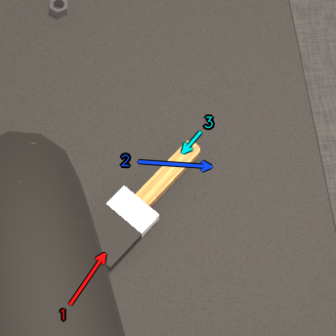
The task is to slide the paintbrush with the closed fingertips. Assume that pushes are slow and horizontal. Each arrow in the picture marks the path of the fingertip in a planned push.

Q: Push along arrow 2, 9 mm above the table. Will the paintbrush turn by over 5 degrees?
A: Yes.
